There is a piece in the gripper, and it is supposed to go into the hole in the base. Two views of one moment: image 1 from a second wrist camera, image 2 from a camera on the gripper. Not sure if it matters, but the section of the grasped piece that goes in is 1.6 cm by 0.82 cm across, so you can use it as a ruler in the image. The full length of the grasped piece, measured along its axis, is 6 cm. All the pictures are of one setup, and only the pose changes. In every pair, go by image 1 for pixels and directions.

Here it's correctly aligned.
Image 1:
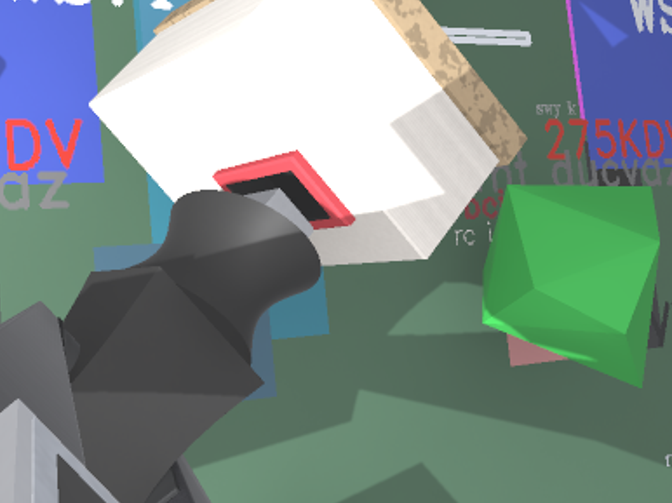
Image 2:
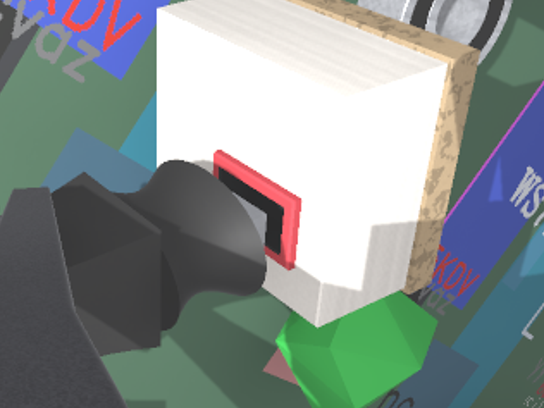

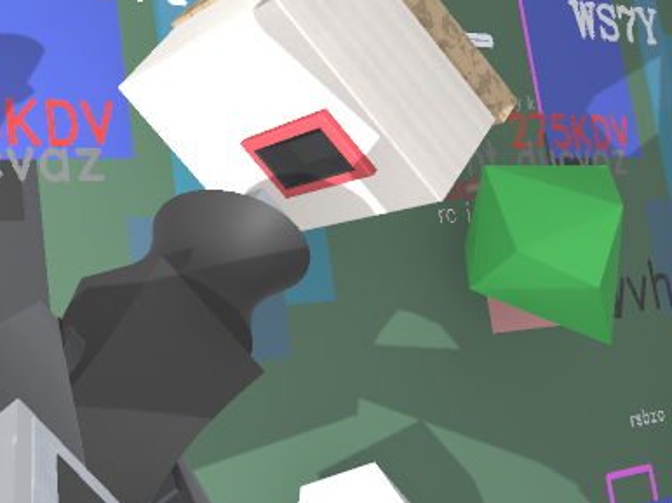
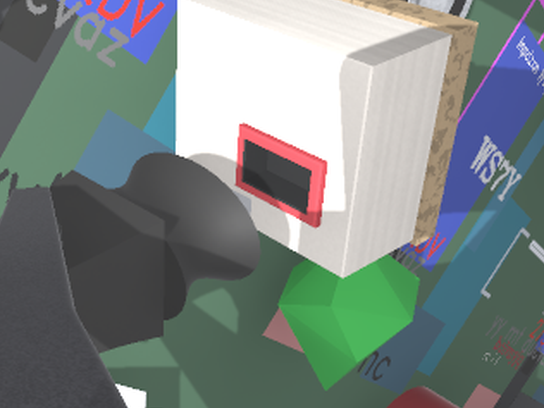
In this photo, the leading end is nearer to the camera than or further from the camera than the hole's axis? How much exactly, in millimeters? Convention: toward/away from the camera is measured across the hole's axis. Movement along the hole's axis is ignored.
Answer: Nearer, 5 mm
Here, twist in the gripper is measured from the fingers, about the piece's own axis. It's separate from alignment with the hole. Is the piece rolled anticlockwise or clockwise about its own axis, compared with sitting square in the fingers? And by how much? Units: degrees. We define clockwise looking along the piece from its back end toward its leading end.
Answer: 0°
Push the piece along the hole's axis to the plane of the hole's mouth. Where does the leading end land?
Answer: (306, 140)

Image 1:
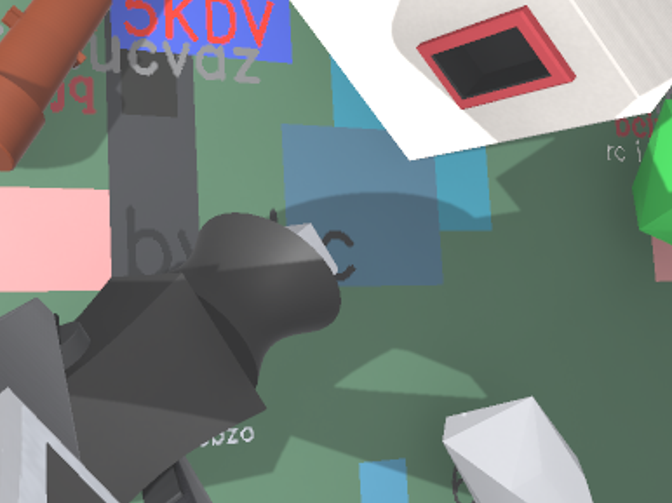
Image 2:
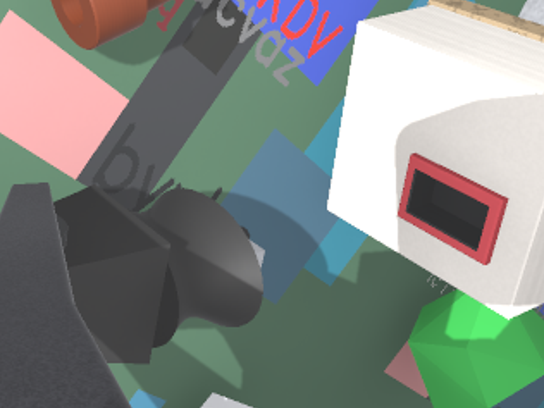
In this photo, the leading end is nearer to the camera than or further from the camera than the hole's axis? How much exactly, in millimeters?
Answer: Further, 9 mm
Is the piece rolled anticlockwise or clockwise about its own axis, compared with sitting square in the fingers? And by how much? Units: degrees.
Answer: 0°
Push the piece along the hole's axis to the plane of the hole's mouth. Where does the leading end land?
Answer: (443, 81)

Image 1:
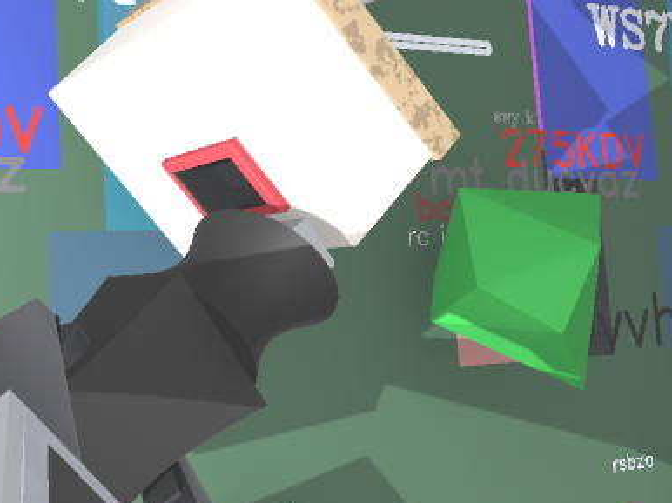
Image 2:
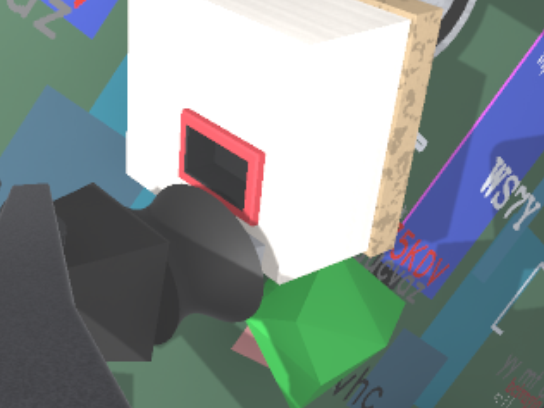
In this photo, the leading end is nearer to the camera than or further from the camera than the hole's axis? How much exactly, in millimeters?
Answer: Nearer, 3 mm
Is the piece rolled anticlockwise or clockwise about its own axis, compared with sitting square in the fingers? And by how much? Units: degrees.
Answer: 0°
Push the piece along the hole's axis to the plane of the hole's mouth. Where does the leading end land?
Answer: (291, 240)

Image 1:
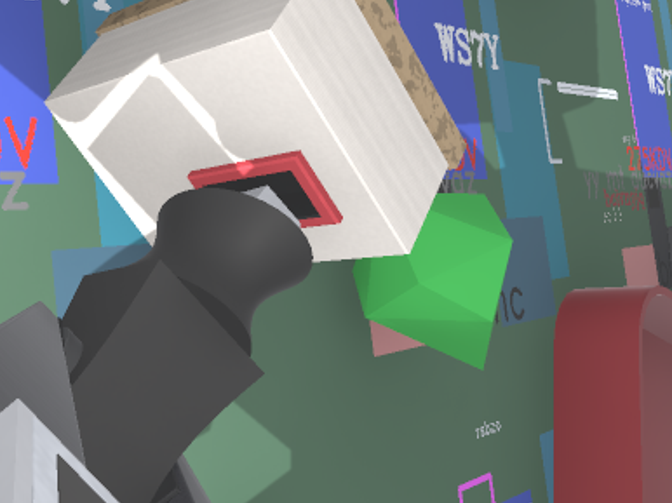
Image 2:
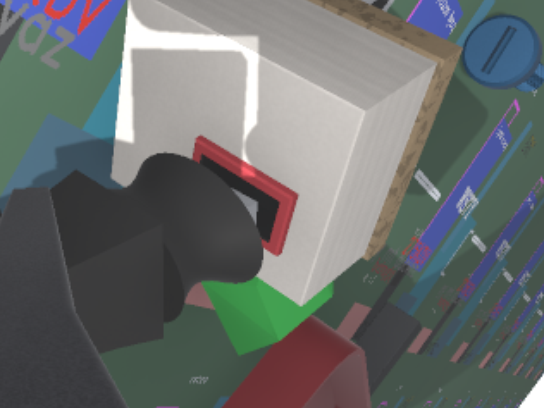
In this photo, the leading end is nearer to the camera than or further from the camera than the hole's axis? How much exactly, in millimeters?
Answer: 0 mm
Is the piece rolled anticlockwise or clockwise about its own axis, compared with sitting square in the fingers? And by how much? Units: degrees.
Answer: 0°
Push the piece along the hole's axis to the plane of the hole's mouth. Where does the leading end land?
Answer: (258, 201)

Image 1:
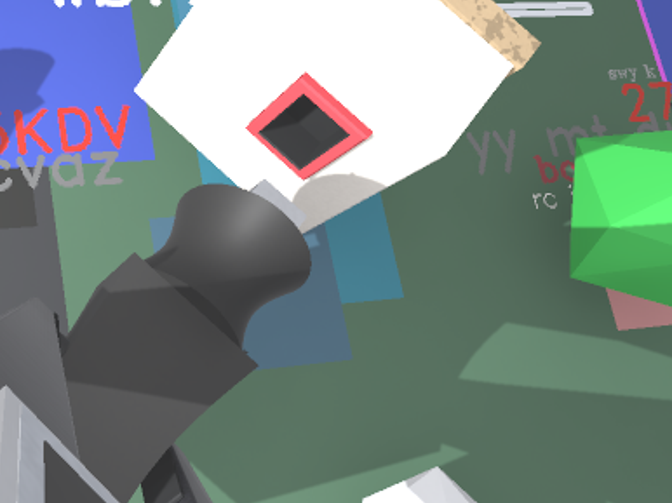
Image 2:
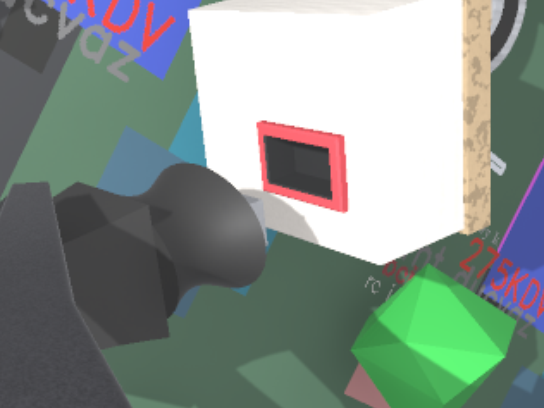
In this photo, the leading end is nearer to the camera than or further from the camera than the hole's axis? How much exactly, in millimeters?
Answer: Nearer, 3 mm
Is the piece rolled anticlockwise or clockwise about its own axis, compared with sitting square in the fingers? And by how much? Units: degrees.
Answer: Anticlockwise, 15°
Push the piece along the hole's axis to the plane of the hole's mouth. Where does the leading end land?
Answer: (324, 140)
